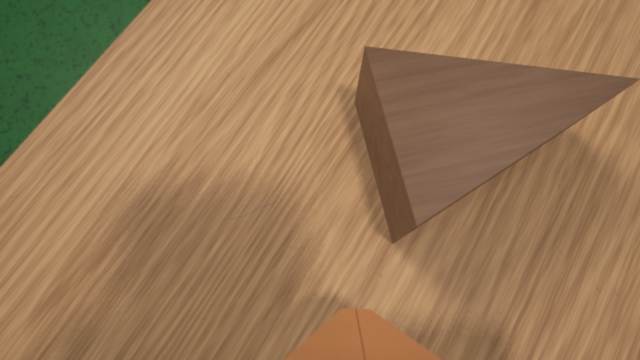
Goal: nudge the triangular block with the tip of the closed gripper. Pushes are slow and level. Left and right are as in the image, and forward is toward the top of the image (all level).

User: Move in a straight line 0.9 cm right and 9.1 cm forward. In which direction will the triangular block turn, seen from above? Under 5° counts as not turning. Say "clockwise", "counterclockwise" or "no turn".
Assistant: clockwise
